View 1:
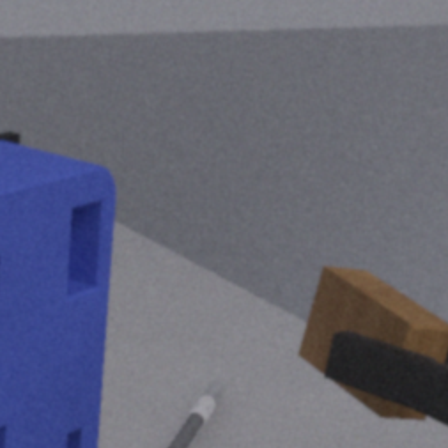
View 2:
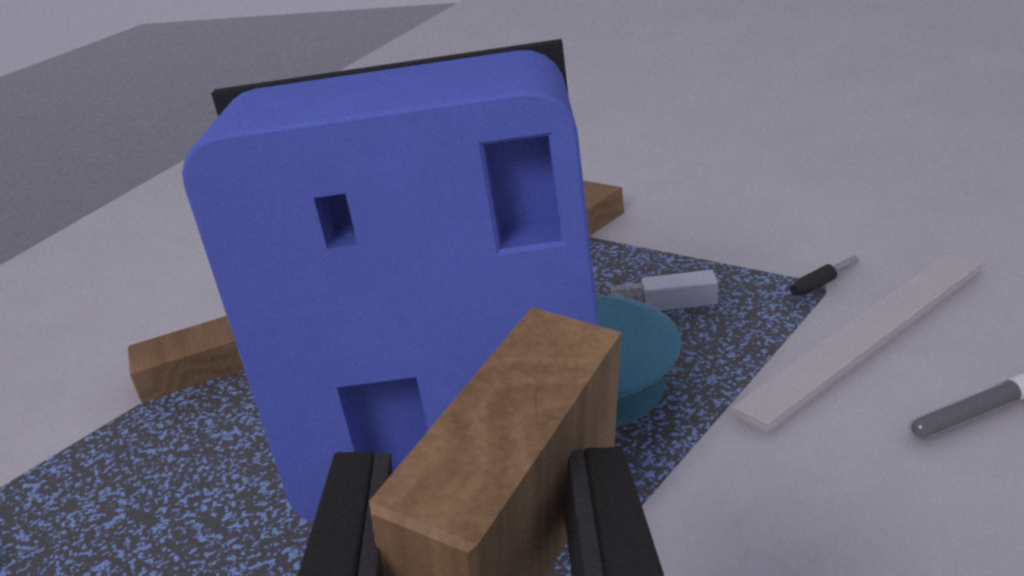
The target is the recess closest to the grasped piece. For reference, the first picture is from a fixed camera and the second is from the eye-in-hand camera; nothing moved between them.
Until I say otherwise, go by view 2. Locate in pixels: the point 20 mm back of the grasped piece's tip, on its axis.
(524, 458)

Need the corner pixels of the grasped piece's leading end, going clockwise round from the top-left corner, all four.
(539, 310), (617, 332), (610, 452), (539, 428)

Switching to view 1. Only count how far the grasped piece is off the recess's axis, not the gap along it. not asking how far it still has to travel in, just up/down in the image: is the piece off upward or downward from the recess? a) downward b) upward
b

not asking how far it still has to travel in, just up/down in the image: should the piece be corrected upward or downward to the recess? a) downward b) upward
a

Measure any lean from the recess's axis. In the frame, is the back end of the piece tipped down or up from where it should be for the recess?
down

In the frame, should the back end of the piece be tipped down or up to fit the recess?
up

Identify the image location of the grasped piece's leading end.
(330, 311)

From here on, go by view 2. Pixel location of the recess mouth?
(523, 195)

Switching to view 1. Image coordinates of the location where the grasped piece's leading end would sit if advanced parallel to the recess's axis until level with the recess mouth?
(97, 245)

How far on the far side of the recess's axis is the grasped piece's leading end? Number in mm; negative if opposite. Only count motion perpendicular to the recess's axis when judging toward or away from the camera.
6

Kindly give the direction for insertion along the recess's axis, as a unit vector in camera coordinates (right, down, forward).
[-0.82, -0.30, 0.48]

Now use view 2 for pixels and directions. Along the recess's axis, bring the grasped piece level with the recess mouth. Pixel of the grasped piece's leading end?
(547, 191)

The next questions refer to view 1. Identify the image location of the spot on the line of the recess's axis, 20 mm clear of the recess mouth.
(136, 264)

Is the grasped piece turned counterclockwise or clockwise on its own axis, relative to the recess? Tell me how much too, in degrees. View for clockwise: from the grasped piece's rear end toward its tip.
Clockwise, 8 deg

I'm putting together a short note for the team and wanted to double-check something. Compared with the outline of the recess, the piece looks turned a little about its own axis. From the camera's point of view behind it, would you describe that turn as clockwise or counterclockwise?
Clockwise

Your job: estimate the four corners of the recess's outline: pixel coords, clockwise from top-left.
(73, 210), (104, 201), (98, 287), (68, 298)

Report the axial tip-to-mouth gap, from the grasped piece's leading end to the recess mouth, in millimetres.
88 mm

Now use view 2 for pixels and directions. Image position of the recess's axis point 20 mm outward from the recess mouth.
(526, 227)

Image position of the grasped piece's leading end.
(576, 383)

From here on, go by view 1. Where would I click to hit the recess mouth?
(86, 249)

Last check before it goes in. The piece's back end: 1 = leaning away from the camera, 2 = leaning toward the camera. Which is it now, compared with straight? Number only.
2

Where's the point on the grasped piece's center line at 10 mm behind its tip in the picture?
(347, 323)
